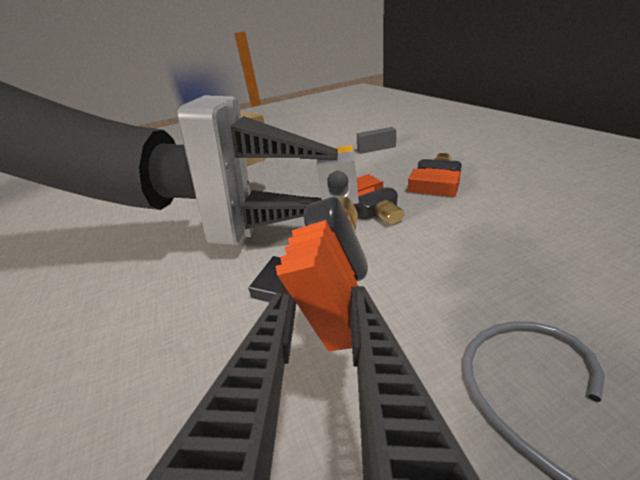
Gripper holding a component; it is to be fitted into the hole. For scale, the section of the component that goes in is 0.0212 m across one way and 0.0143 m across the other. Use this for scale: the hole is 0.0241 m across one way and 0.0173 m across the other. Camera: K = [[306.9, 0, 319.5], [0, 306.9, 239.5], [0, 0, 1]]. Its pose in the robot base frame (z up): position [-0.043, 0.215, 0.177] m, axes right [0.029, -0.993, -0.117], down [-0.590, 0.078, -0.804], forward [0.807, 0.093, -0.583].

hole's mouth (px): (338, 185)
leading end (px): (344, 210)
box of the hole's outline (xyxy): [327, 171, 348, 198]
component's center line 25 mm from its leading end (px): (340, 231)
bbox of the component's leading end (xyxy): [332, 196, 357, 222]
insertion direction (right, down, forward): [0.03, -0.56, 0.83]
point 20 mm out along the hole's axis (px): (338, 195)
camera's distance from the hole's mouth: 26.1 cm
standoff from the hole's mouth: 0.0625 m
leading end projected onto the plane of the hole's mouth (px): (342, 173)

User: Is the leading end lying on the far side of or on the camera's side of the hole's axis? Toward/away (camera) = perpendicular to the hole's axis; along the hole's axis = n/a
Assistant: camera's side

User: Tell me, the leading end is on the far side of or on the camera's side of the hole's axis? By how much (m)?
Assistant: 0.0098 m to the camera's side

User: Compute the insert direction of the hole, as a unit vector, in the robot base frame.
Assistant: [1.00, 0.00, -0.04]

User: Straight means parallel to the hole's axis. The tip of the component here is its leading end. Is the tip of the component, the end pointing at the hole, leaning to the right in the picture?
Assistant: Yes

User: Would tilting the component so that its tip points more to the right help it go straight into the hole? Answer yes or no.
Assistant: no

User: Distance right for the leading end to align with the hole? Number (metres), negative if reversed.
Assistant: -0.0039

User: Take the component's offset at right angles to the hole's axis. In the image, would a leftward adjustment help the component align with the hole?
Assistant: Yes

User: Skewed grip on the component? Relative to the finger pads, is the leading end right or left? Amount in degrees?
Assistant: 8 degrees right

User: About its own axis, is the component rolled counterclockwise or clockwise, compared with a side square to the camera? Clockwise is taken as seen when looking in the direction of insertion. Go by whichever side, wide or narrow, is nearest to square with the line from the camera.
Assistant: counterclockwise

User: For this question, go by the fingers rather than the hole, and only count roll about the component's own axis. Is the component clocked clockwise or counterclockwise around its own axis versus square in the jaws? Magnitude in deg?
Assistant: 26 degrees counterclockwise

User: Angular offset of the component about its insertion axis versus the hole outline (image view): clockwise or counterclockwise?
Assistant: counterclockwise

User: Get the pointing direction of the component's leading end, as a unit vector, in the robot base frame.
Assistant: [0.99, -0.14, -0.03]

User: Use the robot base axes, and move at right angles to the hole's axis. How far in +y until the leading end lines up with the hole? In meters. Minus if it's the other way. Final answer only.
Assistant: 0.0041
